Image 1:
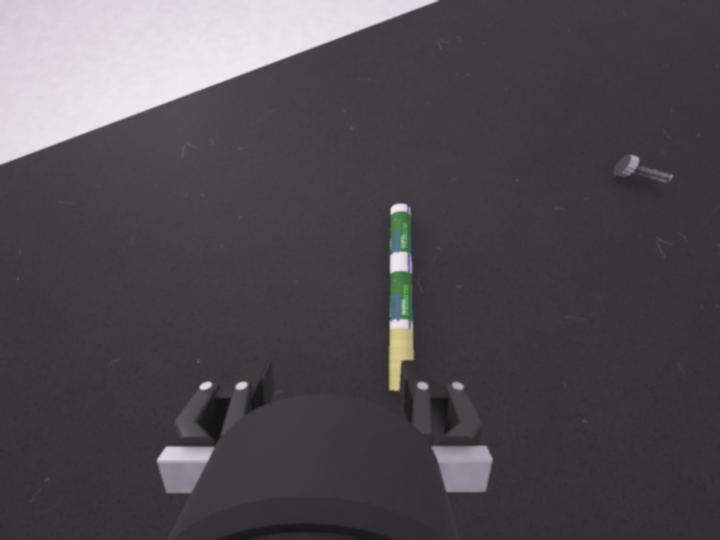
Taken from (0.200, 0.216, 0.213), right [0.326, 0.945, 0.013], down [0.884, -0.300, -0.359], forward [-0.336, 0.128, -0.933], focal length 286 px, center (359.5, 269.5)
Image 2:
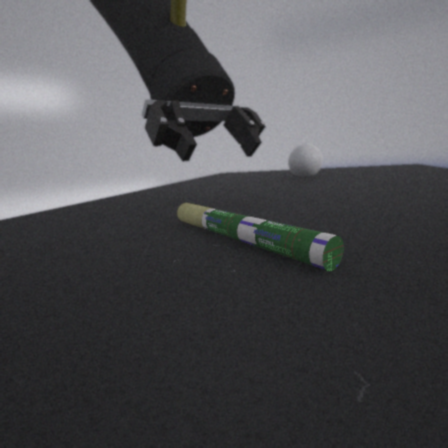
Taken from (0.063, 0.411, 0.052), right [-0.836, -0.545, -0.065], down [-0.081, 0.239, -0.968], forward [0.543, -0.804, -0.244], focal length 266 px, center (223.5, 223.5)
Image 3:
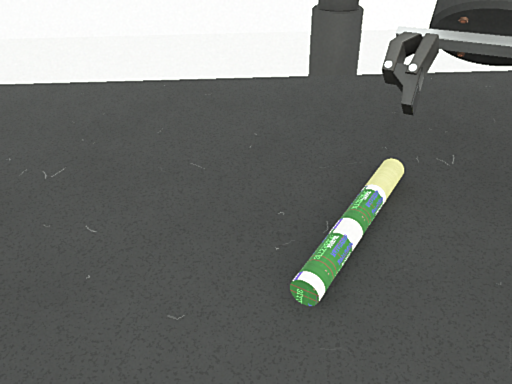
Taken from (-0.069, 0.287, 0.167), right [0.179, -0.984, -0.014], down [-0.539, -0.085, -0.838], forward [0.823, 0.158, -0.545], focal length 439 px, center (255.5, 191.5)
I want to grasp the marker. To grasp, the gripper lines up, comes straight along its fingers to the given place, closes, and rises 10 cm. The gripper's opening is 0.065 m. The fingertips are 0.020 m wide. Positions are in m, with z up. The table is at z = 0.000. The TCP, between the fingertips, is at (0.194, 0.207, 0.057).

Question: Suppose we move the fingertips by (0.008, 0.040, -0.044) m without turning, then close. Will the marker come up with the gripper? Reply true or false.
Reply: true

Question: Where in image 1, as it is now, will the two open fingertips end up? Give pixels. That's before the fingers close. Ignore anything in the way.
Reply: (352, 368) and (450, 368)

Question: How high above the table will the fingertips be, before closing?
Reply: 0.013 m

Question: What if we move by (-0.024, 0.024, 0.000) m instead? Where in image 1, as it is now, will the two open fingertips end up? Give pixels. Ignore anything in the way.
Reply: (306, 317) and (423, 317)

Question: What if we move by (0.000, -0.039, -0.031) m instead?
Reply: (221, 399) and (331, 399)

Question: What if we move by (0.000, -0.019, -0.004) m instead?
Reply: (238, 389) and (364, 389)

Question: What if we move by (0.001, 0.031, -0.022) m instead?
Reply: (334, 359) and (443, 360)

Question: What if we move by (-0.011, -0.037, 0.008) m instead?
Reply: (188, 379) and (323, 379)

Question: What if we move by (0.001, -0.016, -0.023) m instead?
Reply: (256, 387) and (369, 387)

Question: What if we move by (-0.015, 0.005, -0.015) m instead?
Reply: (283, 347) and (395, 347)

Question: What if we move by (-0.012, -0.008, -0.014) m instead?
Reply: (261, 360) and (376, 360)
